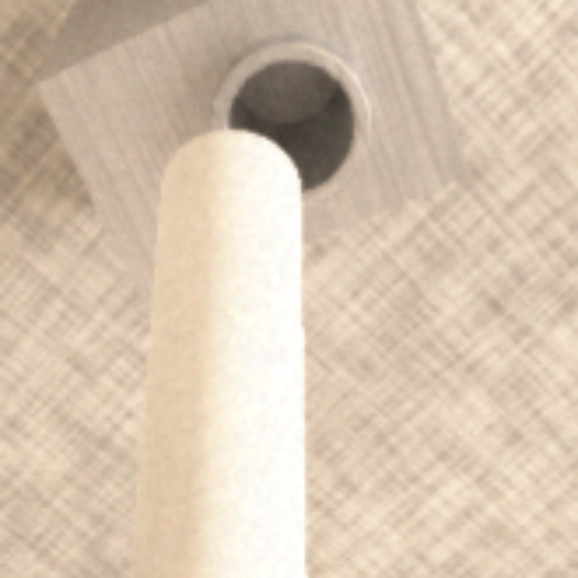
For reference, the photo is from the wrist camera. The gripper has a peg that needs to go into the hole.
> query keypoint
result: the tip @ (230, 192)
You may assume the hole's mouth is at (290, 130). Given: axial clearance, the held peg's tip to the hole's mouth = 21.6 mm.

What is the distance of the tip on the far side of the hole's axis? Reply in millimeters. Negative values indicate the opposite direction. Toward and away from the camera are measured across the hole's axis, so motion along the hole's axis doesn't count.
0
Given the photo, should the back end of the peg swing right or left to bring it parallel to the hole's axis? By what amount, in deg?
1 deg right
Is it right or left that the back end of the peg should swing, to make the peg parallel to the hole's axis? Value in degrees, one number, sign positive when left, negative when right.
-1
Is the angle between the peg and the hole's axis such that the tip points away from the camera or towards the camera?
towards
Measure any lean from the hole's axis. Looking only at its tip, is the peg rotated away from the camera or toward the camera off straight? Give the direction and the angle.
Toward the camera, 17°
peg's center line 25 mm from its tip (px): (225, 341)
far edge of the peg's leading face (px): (233, 250)
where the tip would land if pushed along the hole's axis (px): (232, 135)
